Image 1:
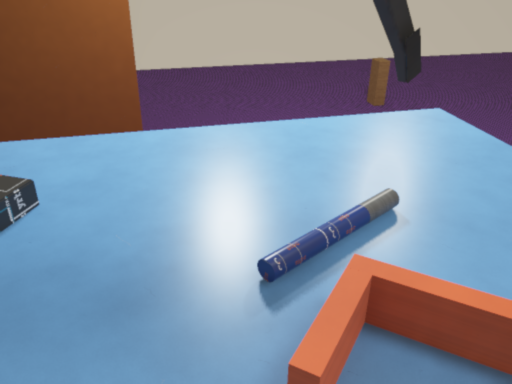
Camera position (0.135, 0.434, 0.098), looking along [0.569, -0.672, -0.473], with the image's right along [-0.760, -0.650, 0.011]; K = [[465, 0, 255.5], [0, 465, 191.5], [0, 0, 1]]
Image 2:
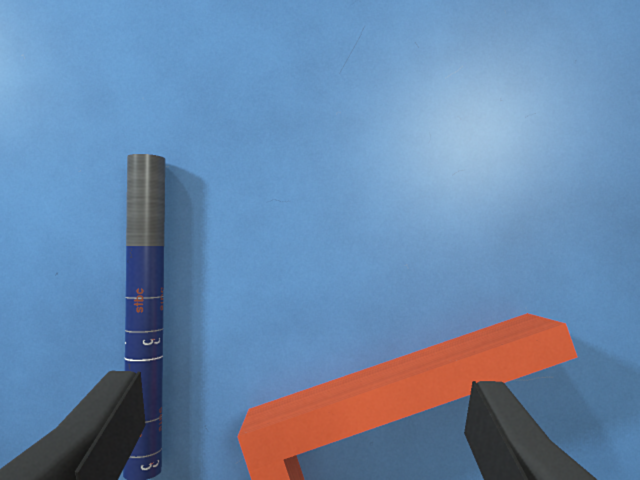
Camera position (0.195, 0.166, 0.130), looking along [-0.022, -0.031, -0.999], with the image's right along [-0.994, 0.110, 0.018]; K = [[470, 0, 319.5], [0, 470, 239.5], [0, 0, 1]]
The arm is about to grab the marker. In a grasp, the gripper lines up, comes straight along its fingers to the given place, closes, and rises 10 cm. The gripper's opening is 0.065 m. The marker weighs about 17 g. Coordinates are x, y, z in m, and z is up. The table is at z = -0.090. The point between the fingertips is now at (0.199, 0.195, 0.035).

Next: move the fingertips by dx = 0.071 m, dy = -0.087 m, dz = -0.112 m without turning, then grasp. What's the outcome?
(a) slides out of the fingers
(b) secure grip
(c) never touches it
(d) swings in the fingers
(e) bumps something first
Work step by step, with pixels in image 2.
Open fingertips: (53, 142) and (202, 147)
Their height above the table: 0.014 m
Way in: clear.
The fingers overlap it by 0.005 m from their tips.
They meet a corner or a slope.
That's too steep for friction to hold.
Answer: a

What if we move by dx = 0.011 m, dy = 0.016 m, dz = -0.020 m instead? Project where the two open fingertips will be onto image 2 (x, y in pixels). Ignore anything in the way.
(132, 446) and (402, 453)

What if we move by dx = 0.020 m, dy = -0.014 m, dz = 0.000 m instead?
(33, 338) and (359, 348)
